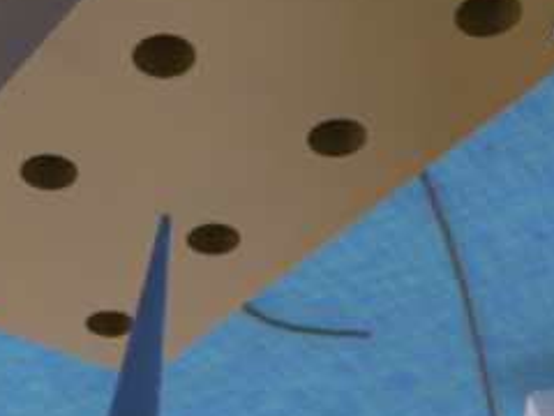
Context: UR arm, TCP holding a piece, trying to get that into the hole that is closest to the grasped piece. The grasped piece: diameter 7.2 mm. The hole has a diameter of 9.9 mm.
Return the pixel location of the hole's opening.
(164, 56)

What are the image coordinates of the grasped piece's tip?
(166, 217)

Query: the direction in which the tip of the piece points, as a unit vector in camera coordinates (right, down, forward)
[0.10, -0.45, 0.89]

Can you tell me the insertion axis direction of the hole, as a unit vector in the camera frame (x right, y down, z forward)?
[0.00, -0.72, 0.70]

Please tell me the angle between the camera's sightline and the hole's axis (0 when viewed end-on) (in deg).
46°

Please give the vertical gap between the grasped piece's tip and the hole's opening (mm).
27.3 mm

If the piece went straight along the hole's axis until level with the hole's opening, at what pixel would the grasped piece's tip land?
(165, 74)

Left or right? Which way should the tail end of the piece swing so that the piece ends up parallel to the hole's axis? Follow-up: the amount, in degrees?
right, 6°

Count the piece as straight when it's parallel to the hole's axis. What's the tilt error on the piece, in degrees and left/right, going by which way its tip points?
6° right

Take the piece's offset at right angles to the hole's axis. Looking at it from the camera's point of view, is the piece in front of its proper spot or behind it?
behind

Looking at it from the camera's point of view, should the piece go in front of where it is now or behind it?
front

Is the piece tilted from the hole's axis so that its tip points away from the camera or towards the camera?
away

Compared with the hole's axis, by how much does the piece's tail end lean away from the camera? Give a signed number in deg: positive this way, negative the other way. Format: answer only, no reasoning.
-19
